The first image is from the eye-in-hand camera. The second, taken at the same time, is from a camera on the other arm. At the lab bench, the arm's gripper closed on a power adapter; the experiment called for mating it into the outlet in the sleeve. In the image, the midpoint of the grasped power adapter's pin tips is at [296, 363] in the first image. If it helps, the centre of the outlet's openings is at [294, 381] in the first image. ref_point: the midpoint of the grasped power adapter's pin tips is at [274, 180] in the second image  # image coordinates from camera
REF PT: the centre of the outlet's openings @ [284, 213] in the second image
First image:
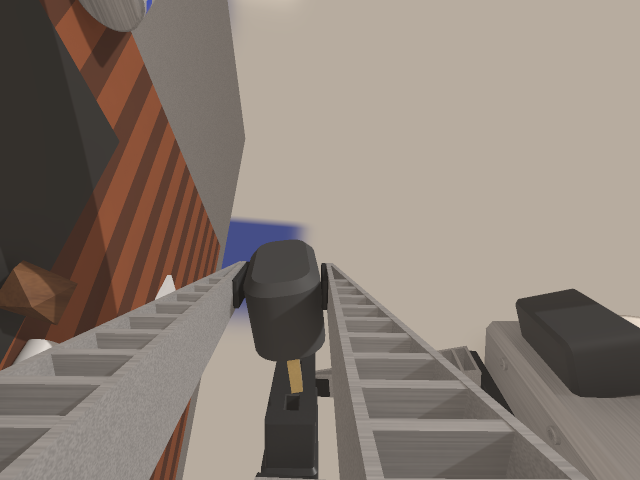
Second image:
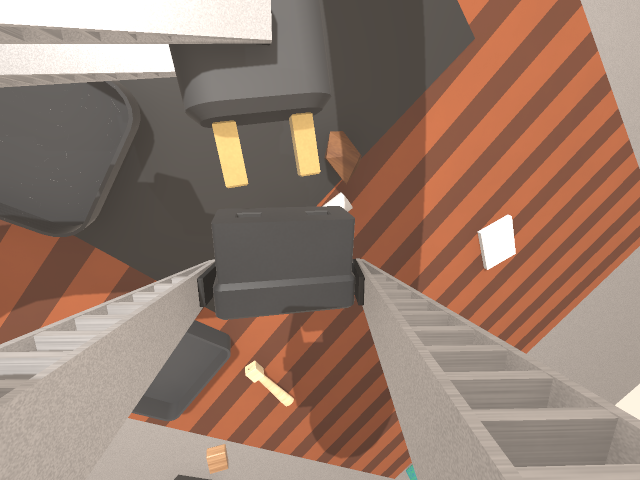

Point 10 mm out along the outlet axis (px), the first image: [294, 360]
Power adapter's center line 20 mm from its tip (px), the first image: [290, 321]
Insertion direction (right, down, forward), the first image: [-0.03, 0.98, 0.22]
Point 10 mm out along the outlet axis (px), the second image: [283, 182]
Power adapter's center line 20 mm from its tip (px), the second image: [261, 109]
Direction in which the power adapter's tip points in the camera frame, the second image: [0.14, 0.96, 0.26]
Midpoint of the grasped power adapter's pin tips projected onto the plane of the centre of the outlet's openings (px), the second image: [275, 214]
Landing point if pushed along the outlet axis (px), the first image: [295, 386]
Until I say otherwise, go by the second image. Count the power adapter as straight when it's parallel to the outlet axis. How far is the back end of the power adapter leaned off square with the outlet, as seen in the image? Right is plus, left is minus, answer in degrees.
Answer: -8.8°
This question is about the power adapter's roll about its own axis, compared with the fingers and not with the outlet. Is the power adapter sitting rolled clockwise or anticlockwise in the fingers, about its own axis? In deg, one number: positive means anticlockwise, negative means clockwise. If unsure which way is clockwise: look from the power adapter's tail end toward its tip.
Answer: 5.7
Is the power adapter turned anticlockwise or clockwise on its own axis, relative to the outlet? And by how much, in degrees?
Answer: Anticlockwise, 5.2°
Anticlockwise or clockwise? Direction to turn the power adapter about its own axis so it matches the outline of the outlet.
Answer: Clockwise
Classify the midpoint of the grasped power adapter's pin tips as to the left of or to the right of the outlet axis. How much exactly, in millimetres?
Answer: Left, 2.8 mm
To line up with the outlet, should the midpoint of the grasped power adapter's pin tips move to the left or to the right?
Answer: Right
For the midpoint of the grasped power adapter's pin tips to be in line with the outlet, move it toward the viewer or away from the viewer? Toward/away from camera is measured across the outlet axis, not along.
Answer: Away
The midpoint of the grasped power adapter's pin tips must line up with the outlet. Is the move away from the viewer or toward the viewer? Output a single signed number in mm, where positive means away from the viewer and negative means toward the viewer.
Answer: 1.1
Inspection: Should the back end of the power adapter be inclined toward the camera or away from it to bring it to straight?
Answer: The back end should be inclined 5.7° toward the camera.
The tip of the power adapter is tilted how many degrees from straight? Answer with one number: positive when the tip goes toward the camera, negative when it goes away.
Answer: +5.7°
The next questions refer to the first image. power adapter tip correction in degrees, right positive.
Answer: -6.7
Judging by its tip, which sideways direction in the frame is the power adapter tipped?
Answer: Right
